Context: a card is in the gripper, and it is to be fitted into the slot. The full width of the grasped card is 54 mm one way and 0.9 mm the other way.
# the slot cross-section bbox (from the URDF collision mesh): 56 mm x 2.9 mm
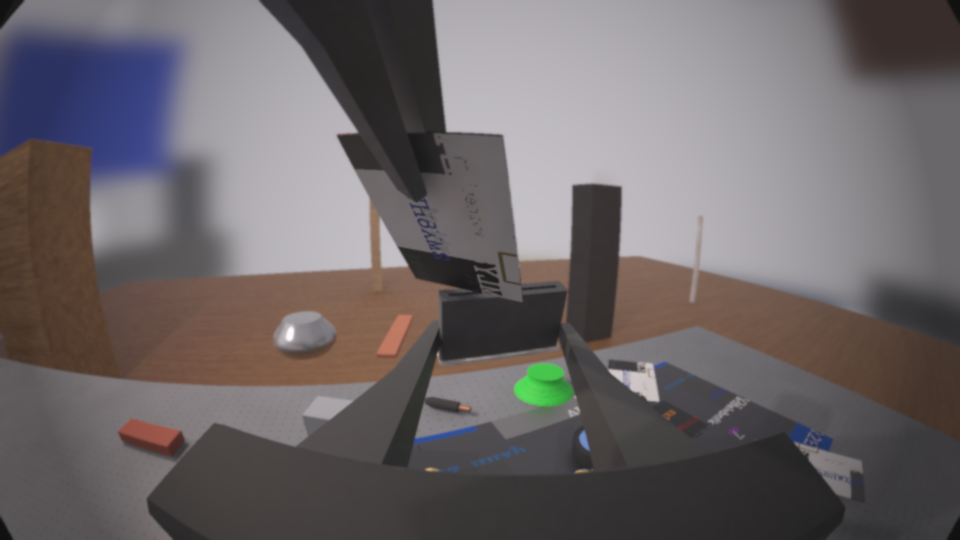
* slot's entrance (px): (505, 290)

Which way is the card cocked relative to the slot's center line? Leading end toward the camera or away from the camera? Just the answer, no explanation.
away
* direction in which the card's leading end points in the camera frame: [0.16, 0.54, 0.82]

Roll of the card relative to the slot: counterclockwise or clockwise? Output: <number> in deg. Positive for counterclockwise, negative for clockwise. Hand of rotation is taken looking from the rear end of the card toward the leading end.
-34

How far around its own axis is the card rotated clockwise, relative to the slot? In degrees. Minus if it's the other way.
34
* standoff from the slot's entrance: 2.8 mm

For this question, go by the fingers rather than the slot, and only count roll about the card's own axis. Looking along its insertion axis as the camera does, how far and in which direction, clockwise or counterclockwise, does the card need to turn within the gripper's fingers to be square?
It needs to turn 26° clockwise in the fingers.

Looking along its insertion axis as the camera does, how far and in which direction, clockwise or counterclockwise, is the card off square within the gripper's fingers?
It's 26° counterclockwise off square in the fingers.
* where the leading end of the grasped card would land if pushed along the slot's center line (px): (466, 294)
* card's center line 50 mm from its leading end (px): (439, 217)
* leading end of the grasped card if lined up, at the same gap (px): (505, 285)

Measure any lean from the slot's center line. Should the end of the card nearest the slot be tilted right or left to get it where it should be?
left

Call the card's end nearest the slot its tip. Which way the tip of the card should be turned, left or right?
It should be turned to the left.
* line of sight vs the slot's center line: 61°

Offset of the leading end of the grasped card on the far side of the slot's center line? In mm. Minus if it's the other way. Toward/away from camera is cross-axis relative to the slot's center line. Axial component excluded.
-6.4

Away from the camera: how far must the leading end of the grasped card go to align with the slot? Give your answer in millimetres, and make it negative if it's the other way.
6.4
